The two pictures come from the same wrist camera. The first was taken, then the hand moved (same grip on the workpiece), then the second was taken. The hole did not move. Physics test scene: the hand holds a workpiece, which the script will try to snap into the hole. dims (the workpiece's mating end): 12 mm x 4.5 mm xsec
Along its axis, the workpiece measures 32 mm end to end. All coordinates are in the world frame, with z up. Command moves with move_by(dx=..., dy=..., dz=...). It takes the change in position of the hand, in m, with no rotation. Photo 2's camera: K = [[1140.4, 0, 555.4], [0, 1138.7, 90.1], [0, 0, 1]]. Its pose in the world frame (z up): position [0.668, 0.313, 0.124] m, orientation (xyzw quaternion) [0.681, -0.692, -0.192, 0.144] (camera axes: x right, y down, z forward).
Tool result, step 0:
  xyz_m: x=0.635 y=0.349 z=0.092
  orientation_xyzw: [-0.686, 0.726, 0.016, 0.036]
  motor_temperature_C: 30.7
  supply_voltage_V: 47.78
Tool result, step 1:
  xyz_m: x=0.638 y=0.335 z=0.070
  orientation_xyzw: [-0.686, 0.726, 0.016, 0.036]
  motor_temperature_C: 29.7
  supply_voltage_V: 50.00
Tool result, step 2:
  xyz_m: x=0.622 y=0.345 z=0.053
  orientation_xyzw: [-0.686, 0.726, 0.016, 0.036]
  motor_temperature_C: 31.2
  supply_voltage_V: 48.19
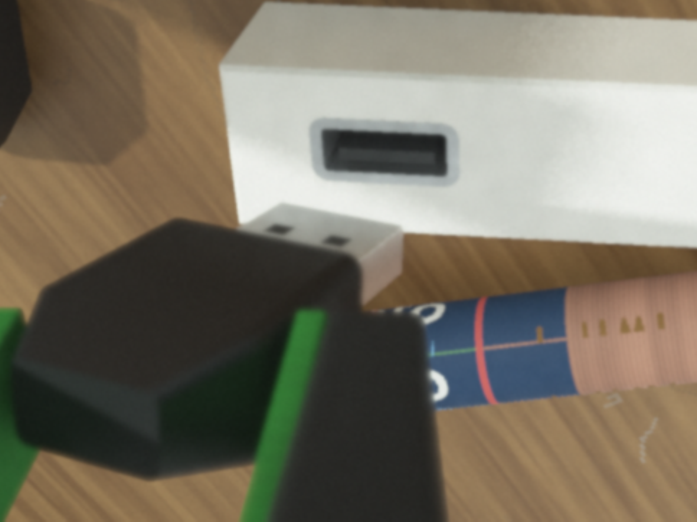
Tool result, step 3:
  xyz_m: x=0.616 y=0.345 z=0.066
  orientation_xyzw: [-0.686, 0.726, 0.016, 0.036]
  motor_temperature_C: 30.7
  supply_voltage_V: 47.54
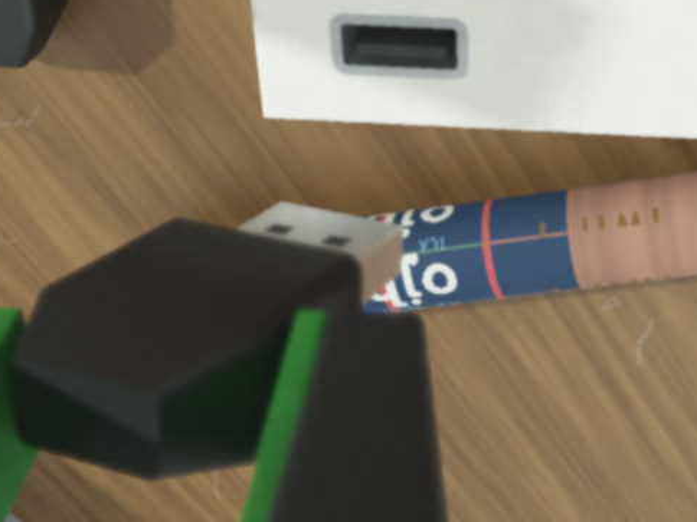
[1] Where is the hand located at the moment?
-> x=0.616 y=0.345 z=0.066

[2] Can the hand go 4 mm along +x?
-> move_by(dx=0.004, dy=0.000, dz=0.000)
